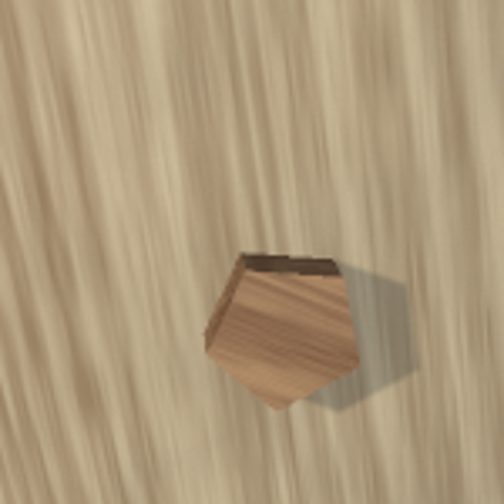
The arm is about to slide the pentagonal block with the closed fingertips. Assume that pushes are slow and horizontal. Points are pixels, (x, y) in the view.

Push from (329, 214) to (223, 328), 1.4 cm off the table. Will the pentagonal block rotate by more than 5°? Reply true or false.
true
